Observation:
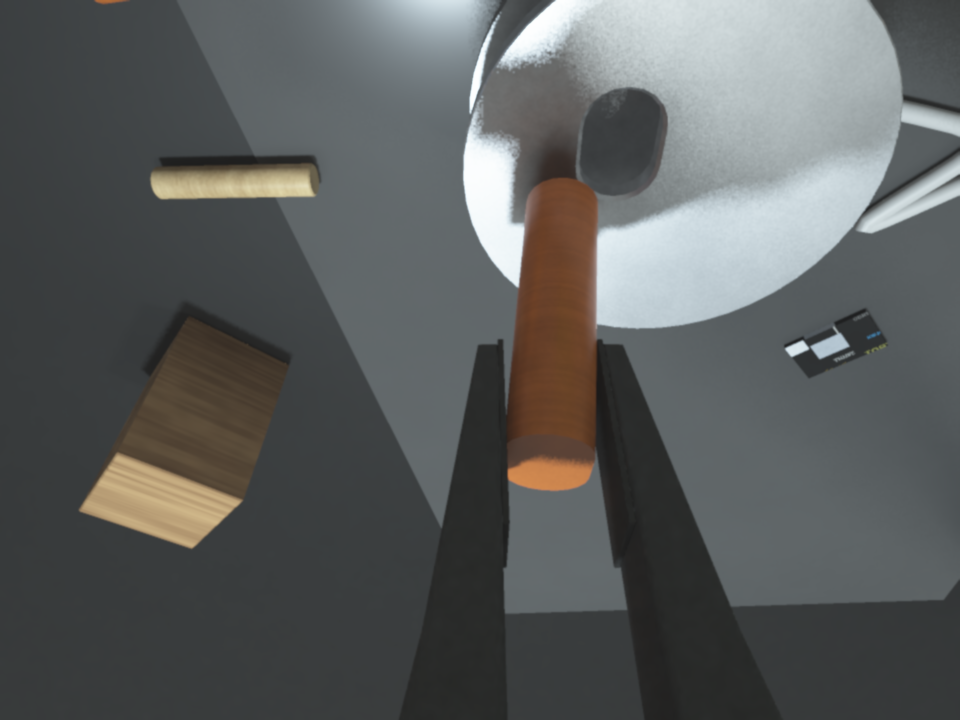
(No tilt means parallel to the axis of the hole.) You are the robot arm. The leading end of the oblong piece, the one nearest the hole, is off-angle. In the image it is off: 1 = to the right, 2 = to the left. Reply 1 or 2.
1

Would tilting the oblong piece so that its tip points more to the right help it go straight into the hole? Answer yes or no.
no

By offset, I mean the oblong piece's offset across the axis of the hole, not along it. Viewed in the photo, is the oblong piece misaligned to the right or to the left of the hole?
Left

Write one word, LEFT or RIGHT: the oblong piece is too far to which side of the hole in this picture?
LEFT

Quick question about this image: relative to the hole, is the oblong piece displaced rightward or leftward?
It's displaced leftward.

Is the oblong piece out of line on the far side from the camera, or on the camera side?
On the far side from the camera, 12.2 mm.

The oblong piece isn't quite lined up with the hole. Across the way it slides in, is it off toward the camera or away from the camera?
away

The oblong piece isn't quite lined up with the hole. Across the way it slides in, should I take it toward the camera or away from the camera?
toward

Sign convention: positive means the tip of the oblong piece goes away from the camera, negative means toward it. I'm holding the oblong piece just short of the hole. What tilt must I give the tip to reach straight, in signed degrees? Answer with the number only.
9

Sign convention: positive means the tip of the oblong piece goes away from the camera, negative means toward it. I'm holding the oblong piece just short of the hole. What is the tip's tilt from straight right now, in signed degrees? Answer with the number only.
-9

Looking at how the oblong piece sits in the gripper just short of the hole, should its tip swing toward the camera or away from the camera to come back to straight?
Its tip should swing 9° away from the camera.
